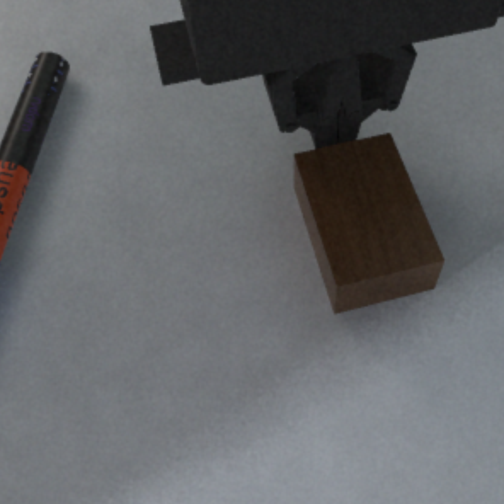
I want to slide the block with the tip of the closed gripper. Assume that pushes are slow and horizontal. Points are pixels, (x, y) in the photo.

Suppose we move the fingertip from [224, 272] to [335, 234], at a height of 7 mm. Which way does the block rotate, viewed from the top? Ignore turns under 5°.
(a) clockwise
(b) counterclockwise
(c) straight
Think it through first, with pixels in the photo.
In the photo, it goes mostly right.
The center of mass is at [363, 220]. Projected to the push's height, it's at [362, 227].
The push's line passes through the center of mass.
Pushing right, through the center of mass, slides it with almost no turn.
Answer: c
